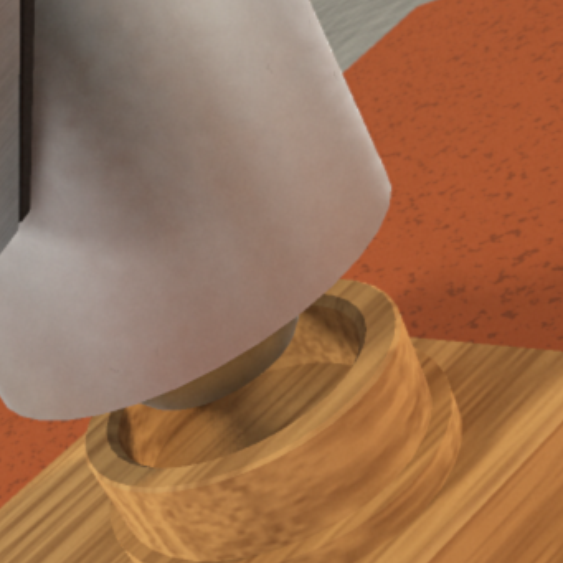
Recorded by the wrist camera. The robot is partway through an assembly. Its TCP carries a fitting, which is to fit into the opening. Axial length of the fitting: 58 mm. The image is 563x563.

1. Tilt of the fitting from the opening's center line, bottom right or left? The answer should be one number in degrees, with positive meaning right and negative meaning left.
1

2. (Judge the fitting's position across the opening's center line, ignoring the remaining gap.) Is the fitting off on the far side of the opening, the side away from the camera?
No

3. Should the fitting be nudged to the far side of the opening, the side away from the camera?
Yes

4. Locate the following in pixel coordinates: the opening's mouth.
x=226, y=375

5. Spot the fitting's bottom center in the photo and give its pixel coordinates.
x=214, y=355

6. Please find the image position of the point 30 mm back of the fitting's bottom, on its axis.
x=70, y=93

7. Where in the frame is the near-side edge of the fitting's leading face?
x=234, y=391

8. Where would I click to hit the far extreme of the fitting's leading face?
x=198, y=324

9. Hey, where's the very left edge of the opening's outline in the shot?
x=114, y=434

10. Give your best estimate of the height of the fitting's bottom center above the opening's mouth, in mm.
5.7 mm

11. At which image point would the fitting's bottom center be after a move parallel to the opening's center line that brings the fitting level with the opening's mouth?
x=236, y=397
